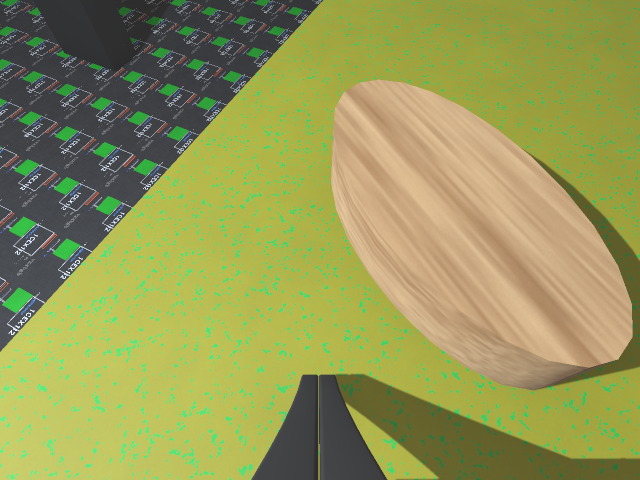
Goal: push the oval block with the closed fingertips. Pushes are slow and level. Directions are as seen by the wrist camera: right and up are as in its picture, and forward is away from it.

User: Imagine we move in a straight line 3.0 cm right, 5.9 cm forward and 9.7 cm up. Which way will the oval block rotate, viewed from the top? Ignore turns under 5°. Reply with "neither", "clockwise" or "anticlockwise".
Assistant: clockwise
